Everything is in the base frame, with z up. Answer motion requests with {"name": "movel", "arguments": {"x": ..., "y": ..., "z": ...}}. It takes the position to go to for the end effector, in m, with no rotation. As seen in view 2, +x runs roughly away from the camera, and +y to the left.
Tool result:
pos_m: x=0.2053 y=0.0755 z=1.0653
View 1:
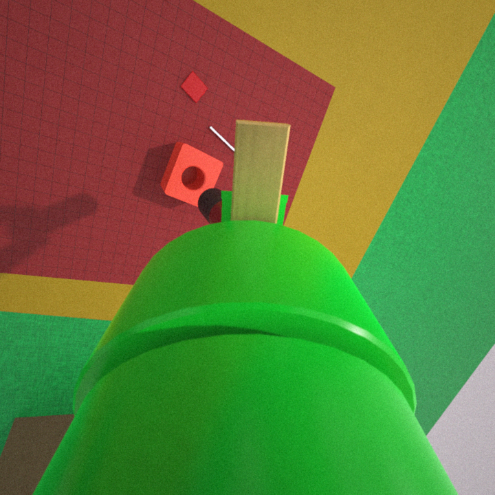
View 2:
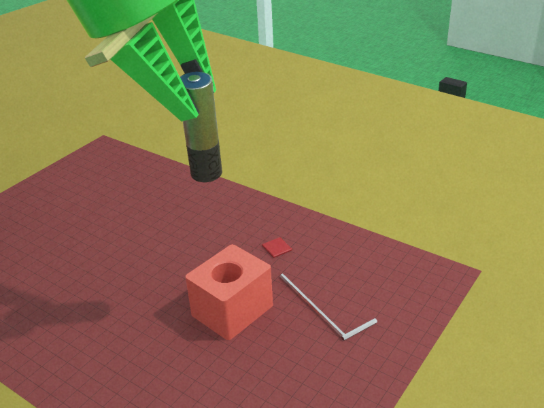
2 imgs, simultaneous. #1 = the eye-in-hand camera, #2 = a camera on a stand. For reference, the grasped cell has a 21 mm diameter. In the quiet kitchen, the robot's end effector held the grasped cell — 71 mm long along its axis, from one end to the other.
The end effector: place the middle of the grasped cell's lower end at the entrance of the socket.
{"name": "movel", "arguments": {"x": 0.2060, "y": 0.0695, "z": 0.9782}}

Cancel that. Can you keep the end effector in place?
{"name": "movel", "arguments": {"x": 0.2053, "y": 0.0755, "z": 1.0653}}
